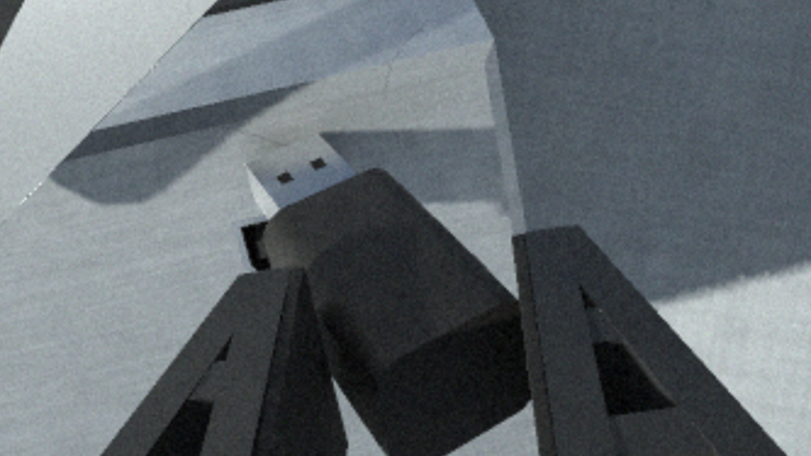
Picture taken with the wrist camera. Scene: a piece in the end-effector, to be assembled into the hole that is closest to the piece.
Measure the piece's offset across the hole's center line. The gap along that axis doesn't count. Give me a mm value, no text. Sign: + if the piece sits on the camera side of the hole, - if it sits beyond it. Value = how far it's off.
9.3

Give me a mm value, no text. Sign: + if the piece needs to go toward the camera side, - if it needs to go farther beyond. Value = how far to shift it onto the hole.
-9.3

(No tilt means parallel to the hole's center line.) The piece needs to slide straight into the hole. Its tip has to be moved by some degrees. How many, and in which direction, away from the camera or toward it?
3 degrees, toward the camera.

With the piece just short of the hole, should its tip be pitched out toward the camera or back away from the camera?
Out toward the camera

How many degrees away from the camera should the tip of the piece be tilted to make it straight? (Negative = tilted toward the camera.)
-3°

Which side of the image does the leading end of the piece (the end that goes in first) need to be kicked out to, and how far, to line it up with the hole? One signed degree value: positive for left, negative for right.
-19°

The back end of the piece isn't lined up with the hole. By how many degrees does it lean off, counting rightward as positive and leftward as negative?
+19°
